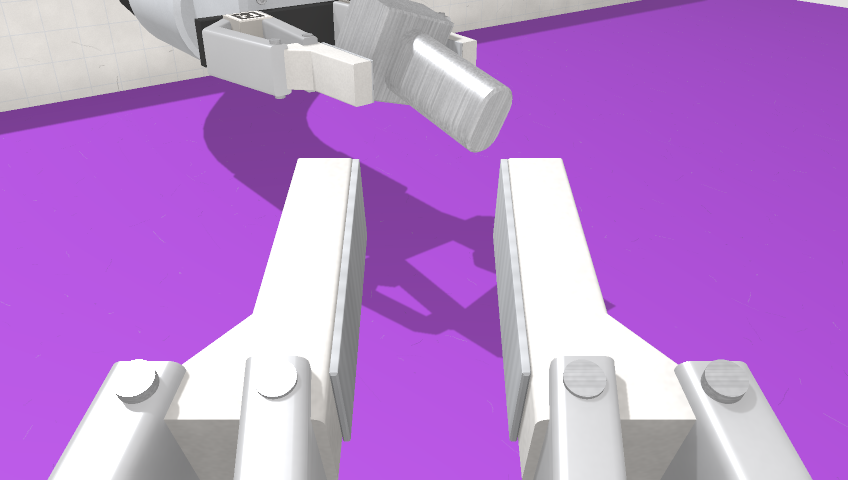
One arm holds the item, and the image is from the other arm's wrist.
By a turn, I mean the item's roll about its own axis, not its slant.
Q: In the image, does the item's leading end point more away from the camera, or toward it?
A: toward
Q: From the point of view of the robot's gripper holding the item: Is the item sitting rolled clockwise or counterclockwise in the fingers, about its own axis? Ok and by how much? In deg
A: counterclockwise, 18°
